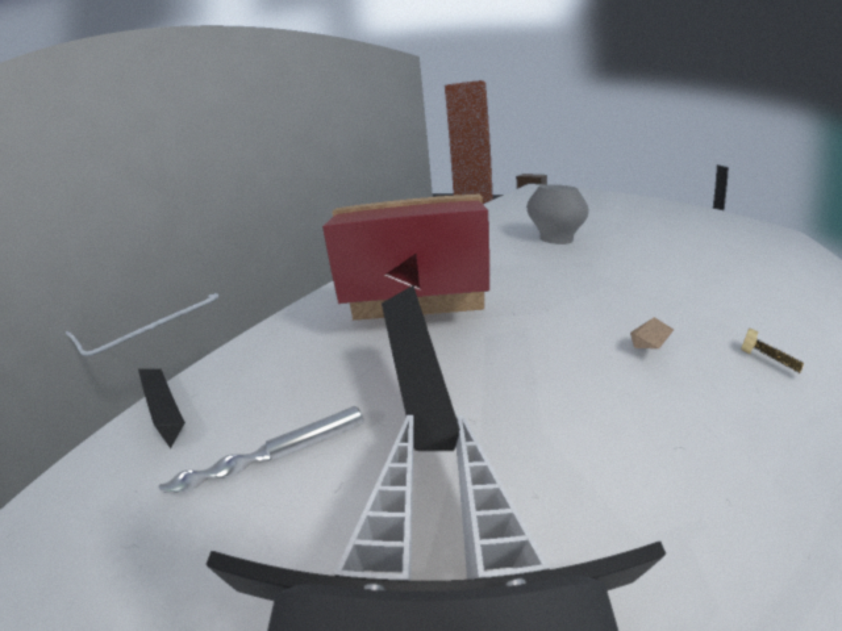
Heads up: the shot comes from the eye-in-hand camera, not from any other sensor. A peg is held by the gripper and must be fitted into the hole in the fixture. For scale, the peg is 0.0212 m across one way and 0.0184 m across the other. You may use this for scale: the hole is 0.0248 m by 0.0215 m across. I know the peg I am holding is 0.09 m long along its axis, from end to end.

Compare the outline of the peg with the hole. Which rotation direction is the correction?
Counterclockwise

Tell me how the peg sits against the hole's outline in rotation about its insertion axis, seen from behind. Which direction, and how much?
Clockwise, 5 degrees

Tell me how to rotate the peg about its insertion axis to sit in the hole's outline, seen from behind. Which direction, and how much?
Counterclockwise, 5 degrees

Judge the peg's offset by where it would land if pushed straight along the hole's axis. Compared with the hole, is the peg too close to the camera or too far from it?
Too far

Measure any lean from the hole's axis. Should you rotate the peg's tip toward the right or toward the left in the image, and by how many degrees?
Toward the right, 14°

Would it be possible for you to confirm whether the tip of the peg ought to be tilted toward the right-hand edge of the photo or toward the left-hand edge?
It ought to be tilted toward the right-hand edge.

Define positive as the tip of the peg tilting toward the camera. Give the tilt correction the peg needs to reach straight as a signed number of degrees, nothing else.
-16

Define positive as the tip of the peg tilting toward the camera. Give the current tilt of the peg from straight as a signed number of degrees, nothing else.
16

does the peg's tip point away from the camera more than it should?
no
